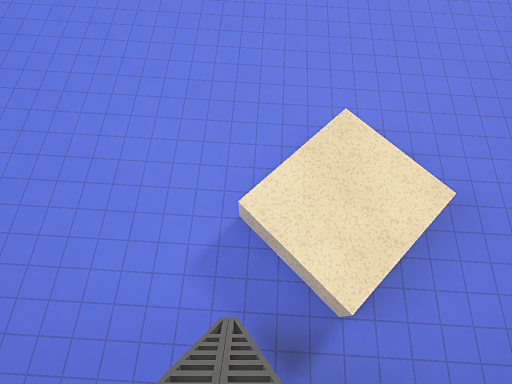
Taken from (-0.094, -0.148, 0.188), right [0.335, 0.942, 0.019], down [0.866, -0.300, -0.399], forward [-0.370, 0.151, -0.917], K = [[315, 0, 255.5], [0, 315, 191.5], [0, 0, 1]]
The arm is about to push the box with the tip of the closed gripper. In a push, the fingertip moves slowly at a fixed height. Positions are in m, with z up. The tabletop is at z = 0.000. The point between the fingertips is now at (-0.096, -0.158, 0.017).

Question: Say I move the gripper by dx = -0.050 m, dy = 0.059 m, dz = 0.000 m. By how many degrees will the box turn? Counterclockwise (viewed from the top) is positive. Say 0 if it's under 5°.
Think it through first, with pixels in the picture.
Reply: The push goes from (228, 332) to (299, 207).
In the picture, it goes mostly up.
The center of mass is at (342, 205). Projected to the push's height, it's at (345, 202).
The push's line passes left of the center of mass.
Pushing up, left of the center of mass, turns it clockwise.
Answer: -16
